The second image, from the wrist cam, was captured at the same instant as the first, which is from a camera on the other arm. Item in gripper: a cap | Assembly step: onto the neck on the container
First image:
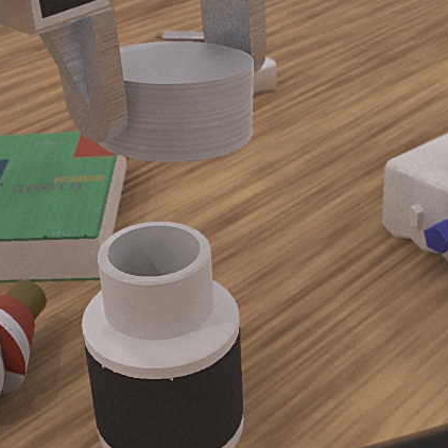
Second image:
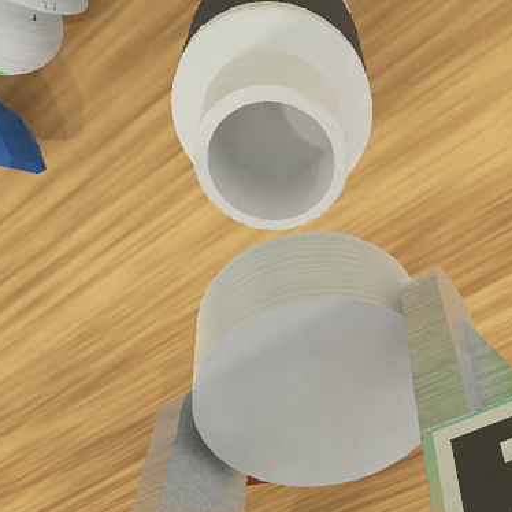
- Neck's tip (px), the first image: [153, 249]
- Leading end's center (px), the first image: [173, 133]
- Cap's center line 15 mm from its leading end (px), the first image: [172, 62]
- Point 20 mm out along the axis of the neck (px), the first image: [146, 173]
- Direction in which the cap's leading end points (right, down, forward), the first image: [0.03, 0.93, 0.38]
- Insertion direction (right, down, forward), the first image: [0.09, 0.89, 0.45]
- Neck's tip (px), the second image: [271, 165]
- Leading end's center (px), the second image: [311, 330]
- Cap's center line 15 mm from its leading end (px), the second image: [322, 402]
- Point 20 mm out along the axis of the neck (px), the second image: [269, 230]
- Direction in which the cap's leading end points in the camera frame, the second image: [-0.13, -0.65, 0.75]
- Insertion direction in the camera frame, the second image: [-0.06, -0.71, 0.70]
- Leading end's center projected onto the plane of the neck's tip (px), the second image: [306, 208]
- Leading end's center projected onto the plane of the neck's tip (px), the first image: [183, 266]
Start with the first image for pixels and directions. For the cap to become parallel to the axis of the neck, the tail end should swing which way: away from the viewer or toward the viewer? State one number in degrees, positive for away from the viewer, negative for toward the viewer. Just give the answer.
-5
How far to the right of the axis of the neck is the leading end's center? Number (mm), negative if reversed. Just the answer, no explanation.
6.4
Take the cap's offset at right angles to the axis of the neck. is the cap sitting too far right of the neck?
yes
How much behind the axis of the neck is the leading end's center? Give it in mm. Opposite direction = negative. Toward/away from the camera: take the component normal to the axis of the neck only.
-7.9
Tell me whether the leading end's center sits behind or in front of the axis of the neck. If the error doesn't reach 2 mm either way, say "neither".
In front
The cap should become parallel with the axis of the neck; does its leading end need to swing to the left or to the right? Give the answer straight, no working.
Right
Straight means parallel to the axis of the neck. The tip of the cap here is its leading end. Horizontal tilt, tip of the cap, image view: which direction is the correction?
Right
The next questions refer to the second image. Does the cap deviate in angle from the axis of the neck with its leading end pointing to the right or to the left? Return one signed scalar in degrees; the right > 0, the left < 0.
-4
